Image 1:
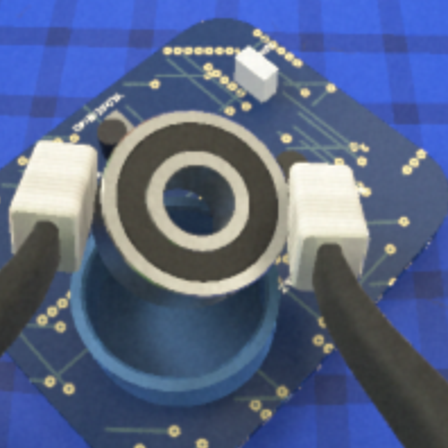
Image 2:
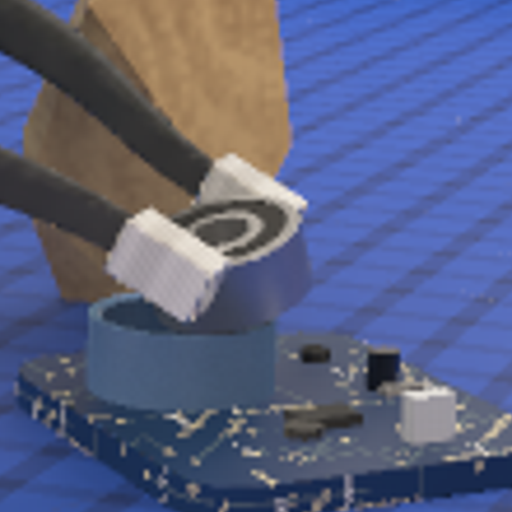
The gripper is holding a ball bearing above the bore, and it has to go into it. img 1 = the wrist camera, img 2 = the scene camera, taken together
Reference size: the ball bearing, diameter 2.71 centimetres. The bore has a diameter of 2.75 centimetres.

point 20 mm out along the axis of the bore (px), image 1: x=162, y=236
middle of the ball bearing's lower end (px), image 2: x=234, y=293
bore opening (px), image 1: x=174, y=289
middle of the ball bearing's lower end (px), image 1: x=180, y=221

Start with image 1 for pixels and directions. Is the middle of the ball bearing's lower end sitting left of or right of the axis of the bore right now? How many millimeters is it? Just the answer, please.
2.7 mm right

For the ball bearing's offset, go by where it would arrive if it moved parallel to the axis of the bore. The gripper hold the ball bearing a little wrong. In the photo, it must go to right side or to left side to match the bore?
Left side
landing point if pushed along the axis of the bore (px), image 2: x=233, y=319
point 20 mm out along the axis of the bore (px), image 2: x=187, y=196
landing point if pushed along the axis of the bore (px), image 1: x=182, y=233

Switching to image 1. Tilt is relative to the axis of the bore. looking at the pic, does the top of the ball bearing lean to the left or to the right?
right

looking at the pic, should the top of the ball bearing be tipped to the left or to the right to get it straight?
left

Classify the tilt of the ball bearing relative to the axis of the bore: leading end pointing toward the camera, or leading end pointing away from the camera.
away

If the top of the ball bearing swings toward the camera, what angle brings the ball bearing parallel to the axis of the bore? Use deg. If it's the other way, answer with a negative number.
-13
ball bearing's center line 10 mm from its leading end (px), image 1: x=196, y=203

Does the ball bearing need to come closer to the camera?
Yes.
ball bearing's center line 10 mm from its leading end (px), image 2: x=222, y=240
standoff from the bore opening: 4.5 mm
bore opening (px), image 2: x=183, y=312

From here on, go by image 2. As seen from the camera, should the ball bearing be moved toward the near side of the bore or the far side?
far

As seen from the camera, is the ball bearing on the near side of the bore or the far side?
near
